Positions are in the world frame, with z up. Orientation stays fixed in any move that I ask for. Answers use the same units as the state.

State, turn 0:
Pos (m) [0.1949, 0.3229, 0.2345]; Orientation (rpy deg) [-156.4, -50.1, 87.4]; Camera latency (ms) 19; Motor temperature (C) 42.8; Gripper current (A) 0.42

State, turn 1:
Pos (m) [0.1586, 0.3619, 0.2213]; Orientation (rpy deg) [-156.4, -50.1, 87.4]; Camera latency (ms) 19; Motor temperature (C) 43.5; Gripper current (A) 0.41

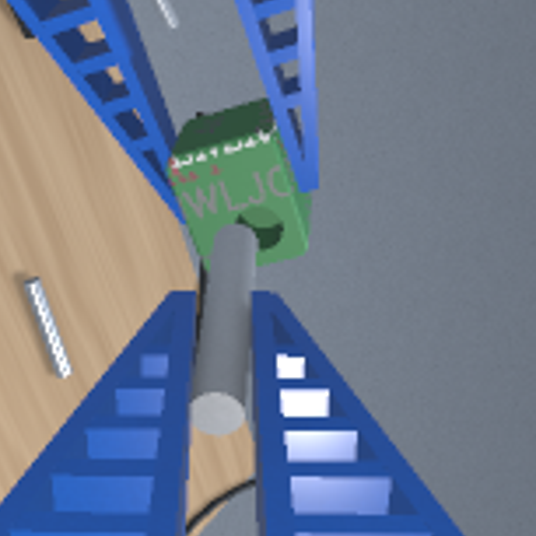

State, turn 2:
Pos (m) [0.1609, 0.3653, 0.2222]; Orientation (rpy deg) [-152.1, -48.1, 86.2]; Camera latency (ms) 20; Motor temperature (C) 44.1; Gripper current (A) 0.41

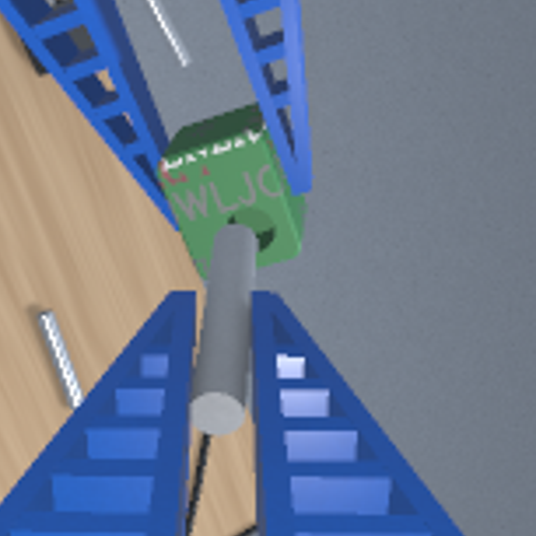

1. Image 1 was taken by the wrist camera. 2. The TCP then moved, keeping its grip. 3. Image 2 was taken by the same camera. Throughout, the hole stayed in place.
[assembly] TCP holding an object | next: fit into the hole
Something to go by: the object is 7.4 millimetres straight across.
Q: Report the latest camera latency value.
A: 20 ms

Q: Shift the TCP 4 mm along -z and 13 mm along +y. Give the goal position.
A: [0.1609, 0.3783, 0.2182]
